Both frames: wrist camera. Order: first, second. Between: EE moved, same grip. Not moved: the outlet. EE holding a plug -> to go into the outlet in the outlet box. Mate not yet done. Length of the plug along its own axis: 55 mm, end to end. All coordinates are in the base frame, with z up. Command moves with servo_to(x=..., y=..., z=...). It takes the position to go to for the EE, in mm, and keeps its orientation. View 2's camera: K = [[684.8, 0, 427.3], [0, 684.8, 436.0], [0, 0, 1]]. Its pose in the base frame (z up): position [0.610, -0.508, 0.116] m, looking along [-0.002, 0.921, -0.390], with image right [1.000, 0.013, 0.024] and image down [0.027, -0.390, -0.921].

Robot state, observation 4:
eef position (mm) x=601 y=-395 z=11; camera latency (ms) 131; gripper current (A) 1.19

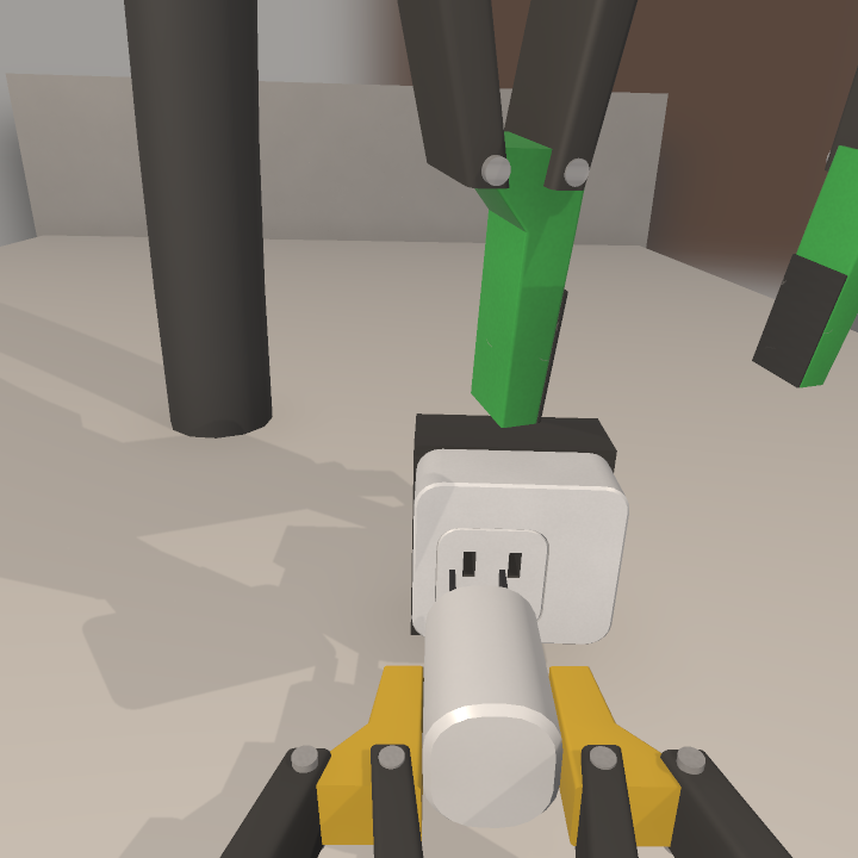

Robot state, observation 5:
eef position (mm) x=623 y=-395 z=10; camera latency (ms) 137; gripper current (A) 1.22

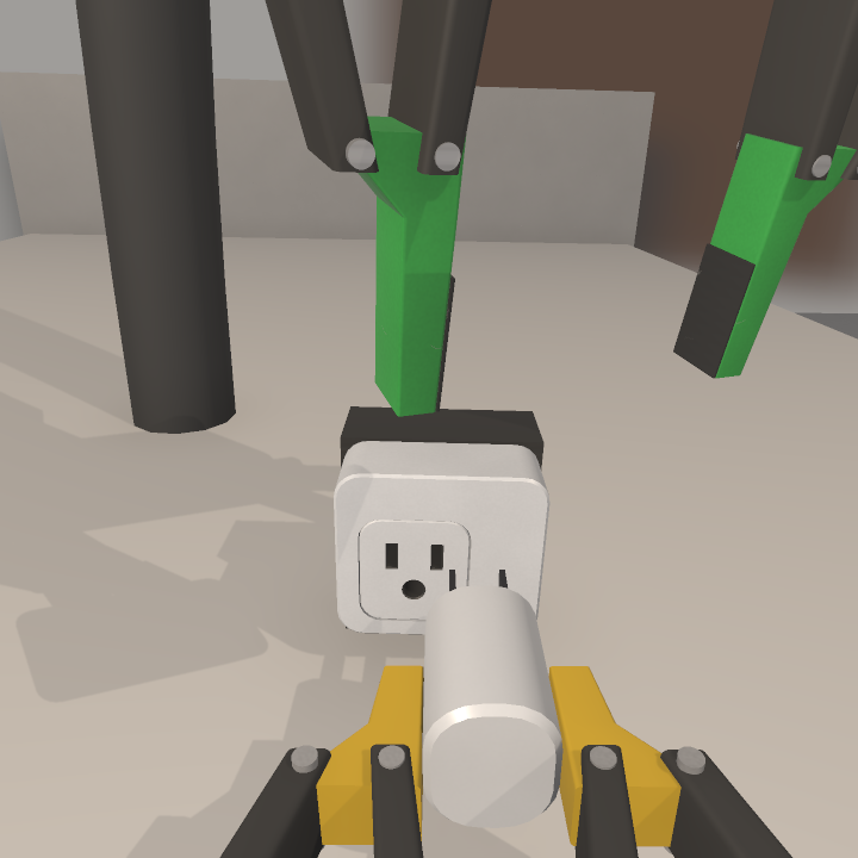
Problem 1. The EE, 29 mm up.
servo_to(x=623, y=-395, z=39)
